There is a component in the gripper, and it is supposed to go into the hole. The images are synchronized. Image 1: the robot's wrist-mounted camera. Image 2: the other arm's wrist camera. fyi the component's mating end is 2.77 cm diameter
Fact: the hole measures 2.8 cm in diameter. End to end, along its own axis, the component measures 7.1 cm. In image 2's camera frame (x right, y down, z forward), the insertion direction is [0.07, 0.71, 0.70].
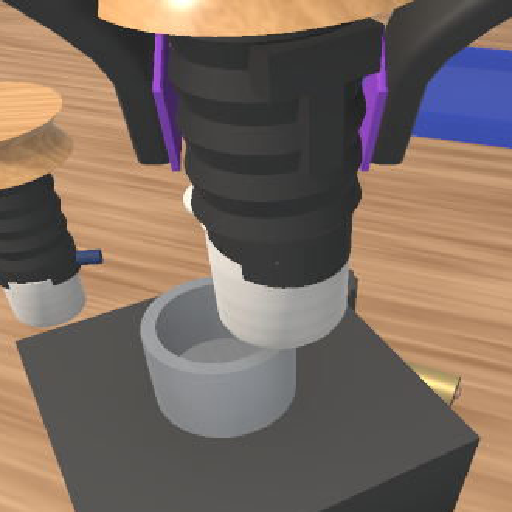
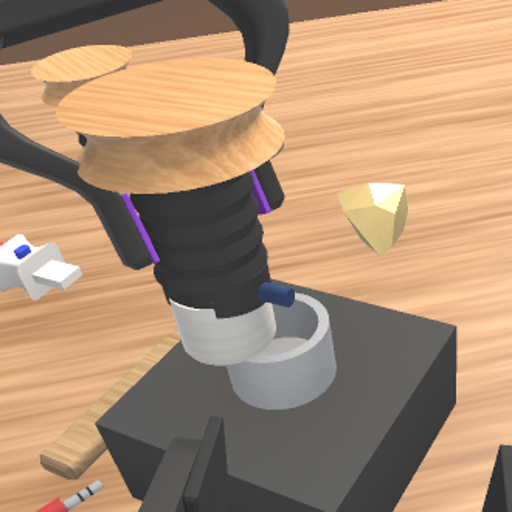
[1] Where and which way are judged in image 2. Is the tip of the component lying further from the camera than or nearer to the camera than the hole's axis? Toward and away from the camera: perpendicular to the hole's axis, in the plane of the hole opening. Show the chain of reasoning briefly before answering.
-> Image 2: bottom at (230, 337), hole at (273, 325)
Image 1: bottom at (282, 307), hole at (218, 320)
Let g be the gap along the axis, d the offset away from image 2's camera, and s the offset to the right in image 2
s ≈ -13.4 mm
In image 2 it looks -0.8 mm out along the axis: 0.79 g + 0.61 d + 0.02 s = -0.8
In image 1 it looks 1.3 mm out along the axis: 0.79 g - 0.54 d + 0.28 s = 1.3
Solving: g = 3.1 mm, d = -4.9 mm
Final answer: nearer

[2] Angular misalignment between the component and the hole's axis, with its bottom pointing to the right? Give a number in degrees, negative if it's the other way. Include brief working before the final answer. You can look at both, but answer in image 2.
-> Bottom at (230, 337)
50 mm back along its center line: (190, 179)
If it were straight, that would be at (186, 183)
The difference has a component of 4.0 px to the right
At about 4.06 px/mm, that's 4.0 / 4.06 = 1.0 mm
Its tail end leans asin(1.0 / 50) = 1° that way, so its bottom points to the left
Final answer: -1

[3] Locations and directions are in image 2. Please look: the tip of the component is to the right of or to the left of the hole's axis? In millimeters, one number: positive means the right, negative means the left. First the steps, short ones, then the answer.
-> Bottom at (230, 337), hole at (273, 325)
Gap along the axis ≈ 3.1 mm
Pushed straight in, it lands at (232, 345)
Its miss has a component of 44.4 px to the left
Scale that way ≈ 3.32 px/mm
Offset = 44.4 / 3.32 = 13.4 mm
Final answer: -13.4

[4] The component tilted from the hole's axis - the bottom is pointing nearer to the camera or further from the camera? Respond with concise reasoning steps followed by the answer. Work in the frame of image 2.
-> Bottom at (230, 337)
50 mm back along its center line: (190, 179)
If it were straight, that would be at (186, 183)
The difference has a component of 3.7 px further from the camera
At about 1.83 px/mm, that's 3.7 / 1.83 = 2.0 mm
Its tail end leans asin(2.0 / 50) = 2° that way, so its bottom points nearer to the camera
Final answer: nearer
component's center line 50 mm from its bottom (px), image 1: (266, 42)
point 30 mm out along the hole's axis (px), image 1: (202, 189)
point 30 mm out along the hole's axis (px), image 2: (254, 242)
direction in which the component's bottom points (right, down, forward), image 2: [0.06, 0.74, 0.67]
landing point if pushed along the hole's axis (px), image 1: (282, 319)
